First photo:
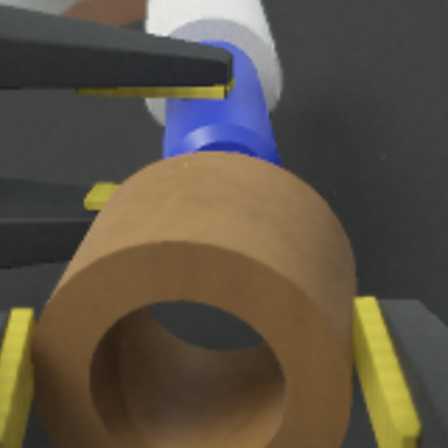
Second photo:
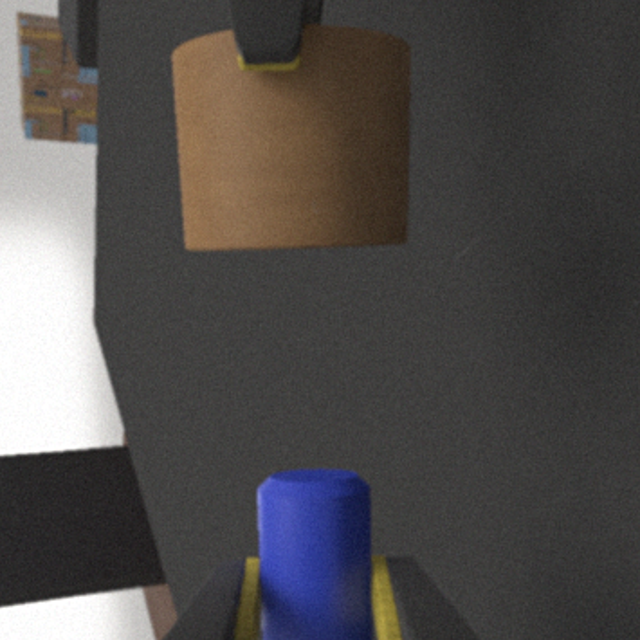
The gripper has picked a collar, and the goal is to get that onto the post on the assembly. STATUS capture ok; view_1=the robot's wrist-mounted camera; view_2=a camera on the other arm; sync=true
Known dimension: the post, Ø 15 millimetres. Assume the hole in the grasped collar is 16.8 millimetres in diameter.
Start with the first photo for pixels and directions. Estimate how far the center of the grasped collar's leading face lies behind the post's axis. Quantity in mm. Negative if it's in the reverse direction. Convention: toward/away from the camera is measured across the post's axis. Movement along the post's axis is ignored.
-1.5
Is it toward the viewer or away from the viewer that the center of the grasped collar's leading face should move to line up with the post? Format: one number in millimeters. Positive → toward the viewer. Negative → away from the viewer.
-1.5
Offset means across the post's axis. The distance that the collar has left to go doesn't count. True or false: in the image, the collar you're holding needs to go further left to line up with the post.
False
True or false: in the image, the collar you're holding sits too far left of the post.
True
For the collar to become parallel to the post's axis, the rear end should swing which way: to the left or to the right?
right
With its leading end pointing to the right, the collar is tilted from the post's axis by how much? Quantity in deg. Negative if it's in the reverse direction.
9.5
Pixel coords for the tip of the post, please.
(223,184)
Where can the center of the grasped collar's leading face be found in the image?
(218,278)
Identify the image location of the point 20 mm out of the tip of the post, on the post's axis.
(230,252)
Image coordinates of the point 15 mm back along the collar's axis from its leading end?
(197,352)
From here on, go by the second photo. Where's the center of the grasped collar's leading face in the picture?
(297,247)
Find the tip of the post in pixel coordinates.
(313,475)
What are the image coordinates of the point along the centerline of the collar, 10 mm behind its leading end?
(294,160)
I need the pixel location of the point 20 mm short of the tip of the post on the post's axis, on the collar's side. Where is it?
(309,321)
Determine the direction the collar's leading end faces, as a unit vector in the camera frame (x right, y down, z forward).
[0.03, 0.95, 0.30]
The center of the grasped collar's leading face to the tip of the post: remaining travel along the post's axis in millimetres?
29.0 mm
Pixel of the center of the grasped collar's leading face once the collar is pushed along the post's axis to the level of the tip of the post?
(303,477)
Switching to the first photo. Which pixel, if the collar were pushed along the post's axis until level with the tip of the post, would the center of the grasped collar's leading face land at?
(210,174)
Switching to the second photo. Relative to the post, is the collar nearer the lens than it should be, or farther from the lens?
Nearer
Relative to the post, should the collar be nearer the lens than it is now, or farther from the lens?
Farther
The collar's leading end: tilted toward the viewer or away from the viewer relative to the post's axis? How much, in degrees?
9.5° away
